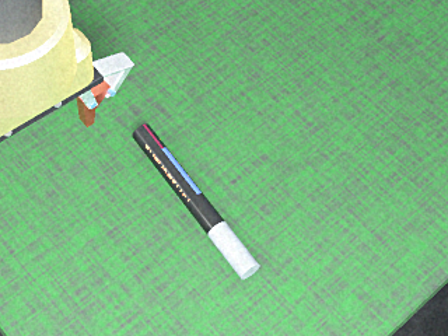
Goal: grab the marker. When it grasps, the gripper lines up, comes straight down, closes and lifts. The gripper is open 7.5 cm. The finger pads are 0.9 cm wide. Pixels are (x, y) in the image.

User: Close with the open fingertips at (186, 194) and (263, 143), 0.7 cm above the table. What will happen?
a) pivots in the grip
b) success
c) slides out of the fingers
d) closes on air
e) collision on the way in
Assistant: e
